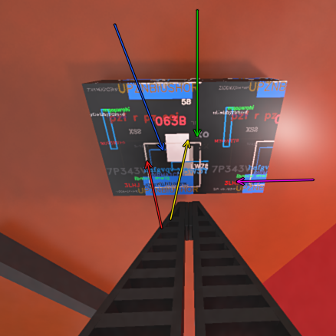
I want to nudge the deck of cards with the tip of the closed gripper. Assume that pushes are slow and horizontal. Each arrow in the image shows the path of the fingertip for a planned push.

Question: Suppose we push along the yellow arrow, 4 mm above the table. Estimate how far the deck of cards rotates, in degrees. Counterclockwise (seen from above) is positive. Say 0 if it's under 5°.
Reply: 0
